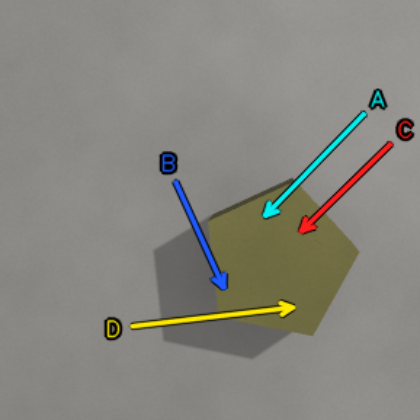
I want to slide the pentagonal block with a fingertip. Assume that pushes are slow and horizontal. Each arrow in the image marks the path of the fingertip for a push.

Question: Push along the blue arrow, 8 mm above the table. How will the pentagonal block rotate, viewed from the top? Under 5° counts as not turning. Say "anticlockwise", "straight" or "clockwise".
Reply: anticlockwise
